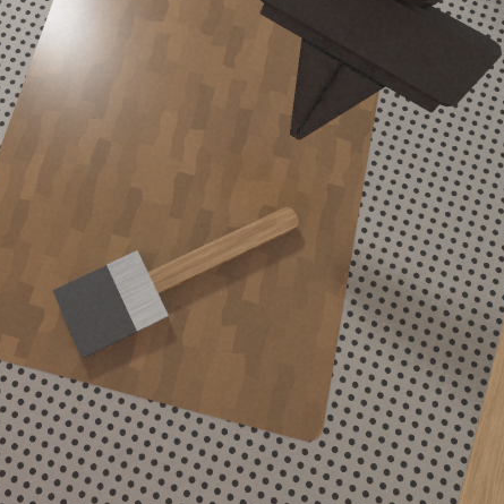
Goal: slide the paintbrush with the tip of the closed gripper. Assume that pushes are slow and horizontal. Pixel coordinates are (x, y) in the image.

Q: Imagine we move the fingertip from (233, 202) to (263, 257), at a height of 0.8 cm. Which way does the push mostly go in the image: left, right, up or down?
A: down

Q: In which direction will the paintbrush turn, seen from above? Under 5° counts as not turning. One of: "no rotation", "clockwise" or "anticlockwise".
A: clockwise
